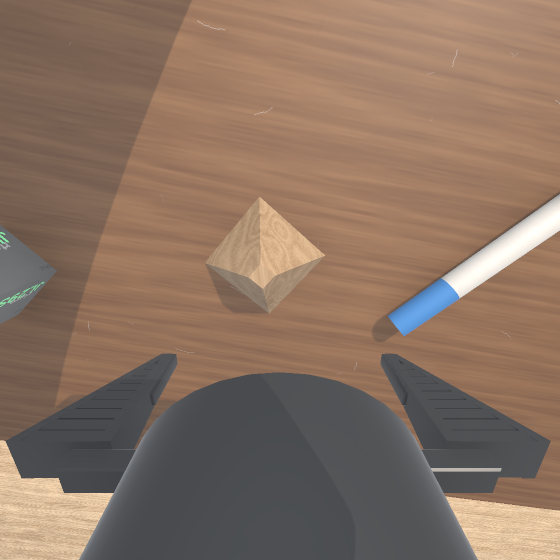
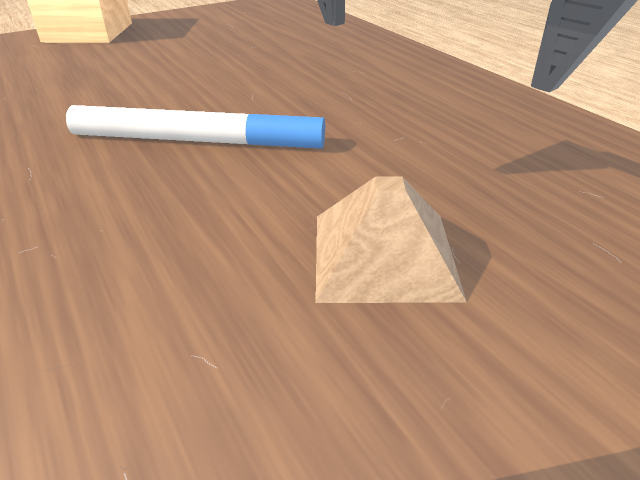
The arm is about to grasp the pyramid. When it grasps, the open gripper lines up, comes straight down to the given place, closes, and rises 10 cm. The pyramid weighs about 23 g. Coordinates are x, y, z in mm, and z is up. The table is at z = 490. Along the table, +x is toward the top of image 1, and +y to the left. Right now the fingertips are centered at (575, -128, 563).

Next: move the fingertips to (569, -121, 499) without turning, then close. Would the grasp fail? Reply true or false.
true

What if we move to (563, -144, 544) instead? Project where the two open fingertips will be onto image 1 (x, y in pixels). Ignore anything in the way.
(225, 356) and (396, 356)

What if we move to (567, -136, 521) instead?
(217, 326) and (367, 326)

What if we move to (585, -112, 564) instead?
(133, 339) and (344, 339)

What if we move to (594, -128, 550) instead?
(181, 305) and (375, 305)
